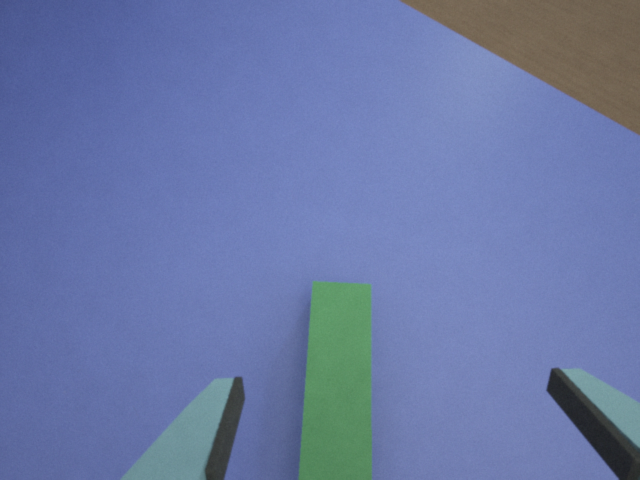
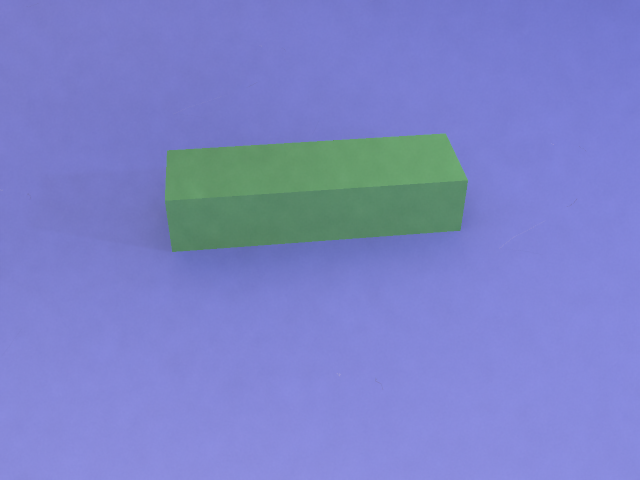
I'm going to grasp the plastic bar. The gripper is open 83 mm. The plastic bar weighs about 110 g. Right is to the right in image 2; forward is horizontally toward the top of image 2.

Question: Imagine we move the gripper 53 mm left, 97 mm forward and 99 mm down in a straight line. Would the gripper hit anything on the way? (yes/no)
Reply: no
